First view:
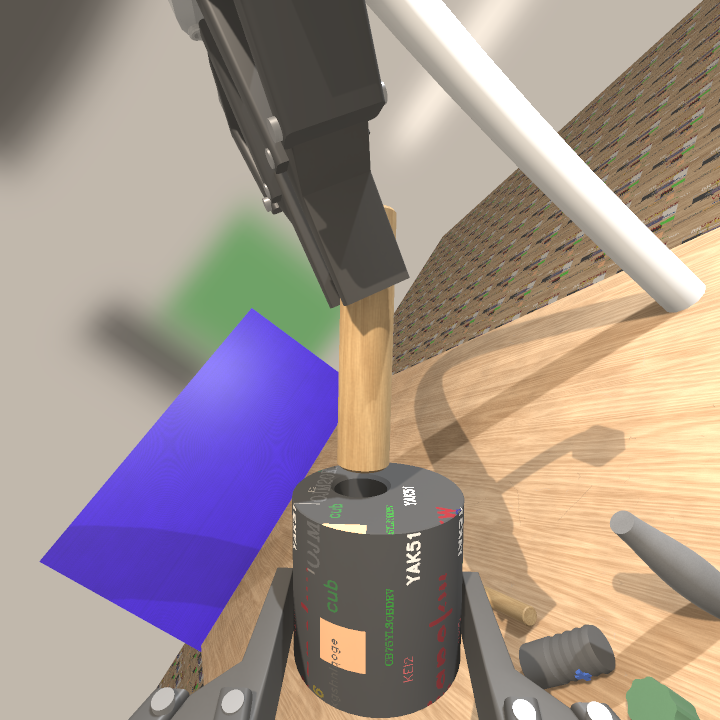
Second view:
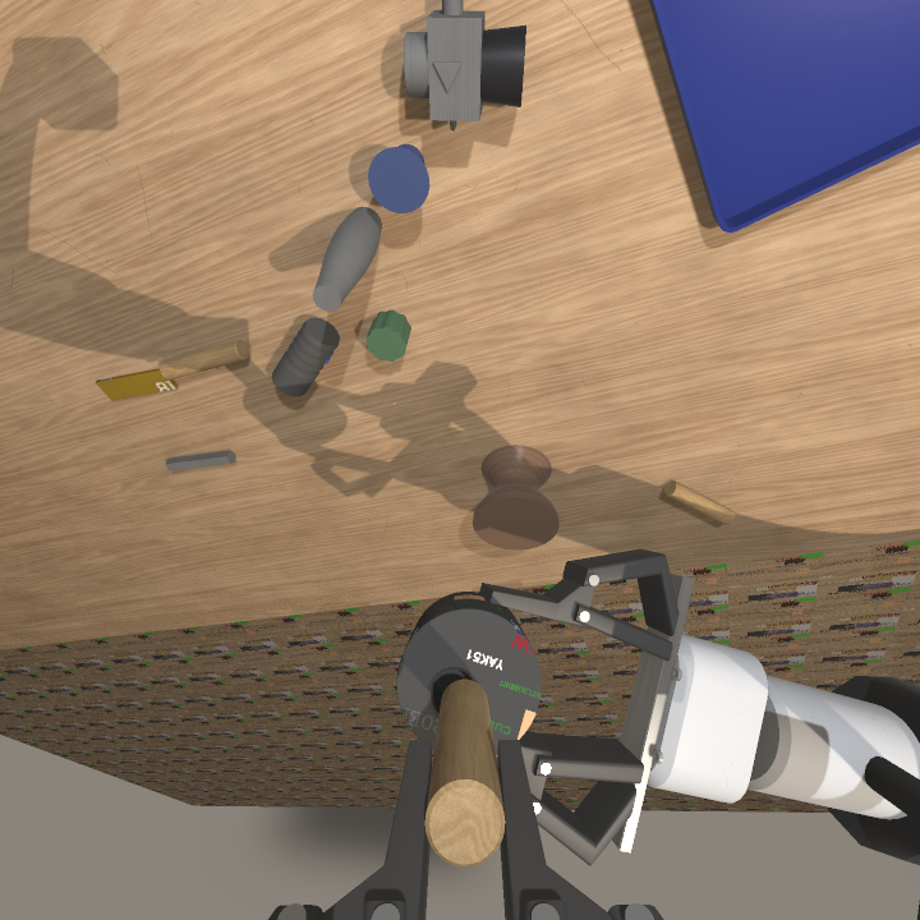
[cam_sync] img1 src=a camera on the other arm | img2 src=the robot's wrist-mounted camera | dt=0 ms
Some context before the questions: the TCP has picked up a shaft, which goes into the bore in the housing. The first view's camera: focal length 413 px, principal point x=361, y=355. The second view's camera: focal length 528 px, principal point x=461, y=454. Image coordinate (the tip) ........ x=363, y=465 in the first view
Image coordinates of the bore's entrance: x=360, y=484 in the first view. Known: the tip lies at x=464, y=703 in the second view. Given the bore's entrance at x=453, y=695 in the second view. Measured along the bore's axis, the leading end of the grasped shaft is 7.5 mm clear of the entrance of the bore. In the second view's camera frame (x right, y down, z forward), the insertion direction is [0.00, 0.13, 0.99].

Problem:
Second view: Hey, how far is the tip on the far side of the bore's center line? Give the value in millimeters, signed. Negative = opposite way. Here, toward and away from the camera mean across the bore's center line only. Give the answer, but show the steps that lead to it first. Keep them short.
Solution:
The second view: tip at x=464, y=703, bore at x=453, y=695
The first view: tip at x=363, y=465, bore at x=360, y=484
Let g be the gap along the axis, d the offset away from the second view's camera, and s the offset to the right in the second view
s ≈ 3.7 mm
In the second view it looks 2.2 mm out along the axis: 0.29 g + 0.96 d - 0.03 s = 2.2
In the first view it looks 5.6 mm out along the axis: 0.93 g - 0.08 d - 0.37 s = 5.6
Solving: g = 7.5 mm, d = 0.1 mm
Answer: 0.1

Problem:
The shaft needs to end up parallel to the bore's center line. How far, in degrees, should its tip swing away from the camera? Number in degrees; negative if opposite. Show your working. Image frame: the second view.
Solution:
If it were straight, the shaft would be seen about 18° from end-on
It's seen about 17° from end-on
Its tail end leans 18 - 17 = 1° closer to the camera, so its tip points farther from the camera
Answer: -1

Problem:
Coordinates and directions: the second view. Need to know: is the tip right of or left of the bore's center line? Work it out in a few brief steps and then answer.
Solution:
Tip at x=464, y=703, bore at x=453, y=695
Gap along the axis ≈ 7.5 mm
Pushed straight in, it lands at x=464, y=695
Its miss has a component of 10.7 px right
Scale that way ≈ 2.9 px/mm
Offset = 10.7 / 2.9 = 3.7 mm
Answer: Right
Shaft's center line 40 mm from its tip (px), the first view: x=366, y=330
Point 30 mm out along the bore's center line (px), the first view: x=361, y=388
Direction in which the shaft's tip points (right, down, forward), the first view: [-0.02, 1.00, 0.08]
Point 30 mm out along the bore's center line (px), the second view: x=451, y=728
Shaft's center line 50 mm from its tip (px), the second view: x=464, y=769
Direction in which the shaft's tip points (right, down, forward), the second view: [0.00, 0.15, 0.99]
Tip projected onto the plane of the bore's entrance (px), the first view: x=363, y=489

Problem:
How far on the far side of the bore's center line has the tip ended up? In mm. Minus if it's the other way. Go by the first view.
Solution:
-3.6

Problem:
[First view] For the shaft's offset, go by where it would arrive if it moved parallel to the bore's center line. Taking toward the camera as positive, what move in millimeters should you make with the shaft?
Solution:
-3.6 mm

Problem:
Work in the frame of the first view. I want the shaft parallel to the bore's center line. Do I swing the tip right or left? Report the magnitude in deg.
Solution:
Right, 1°
